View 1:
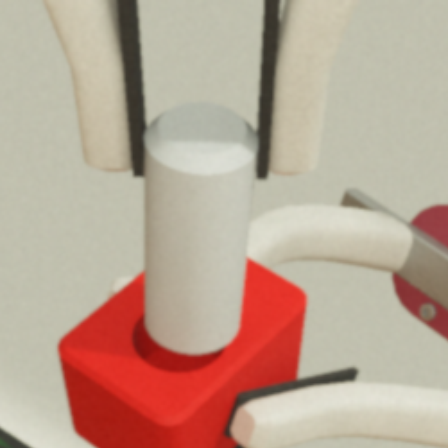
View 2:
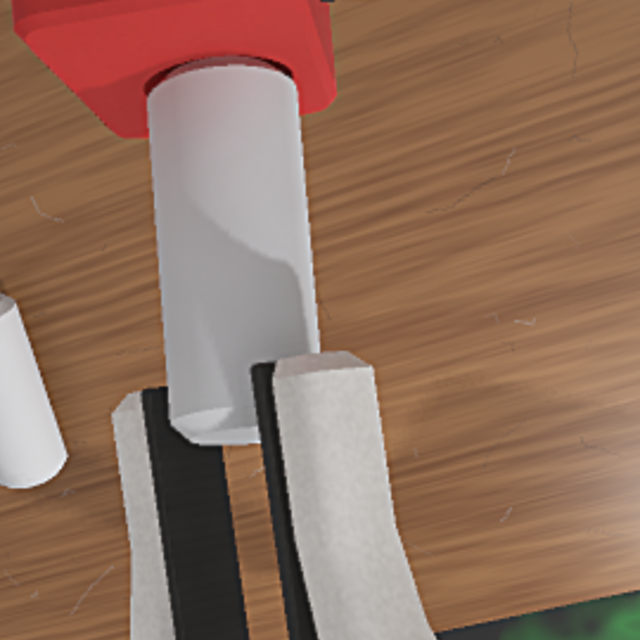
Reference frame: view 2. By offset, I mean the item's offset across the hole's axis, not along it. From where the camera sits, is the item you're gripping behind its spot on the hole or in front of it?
In front
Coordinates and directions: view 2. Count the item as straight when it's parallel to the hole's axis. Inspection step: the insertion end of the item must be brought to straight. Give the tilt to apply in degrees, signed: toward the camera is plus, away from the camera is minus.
4.2°
